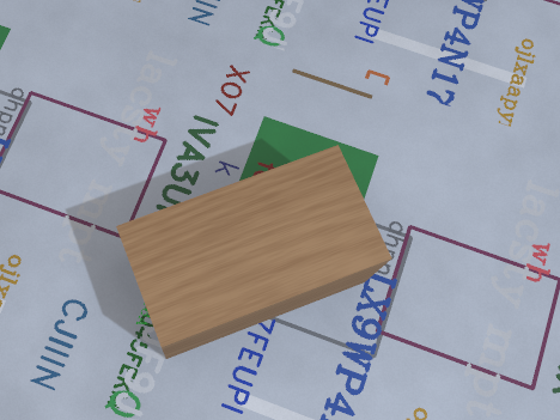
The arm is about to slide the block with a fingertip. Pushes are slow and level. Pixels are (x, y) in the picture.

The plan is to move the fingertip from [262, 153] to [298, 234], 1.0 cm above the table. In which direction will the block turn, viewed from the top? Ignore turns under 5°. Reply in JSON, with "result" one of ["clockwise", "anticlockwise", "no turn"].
{"result": "clockwise"}
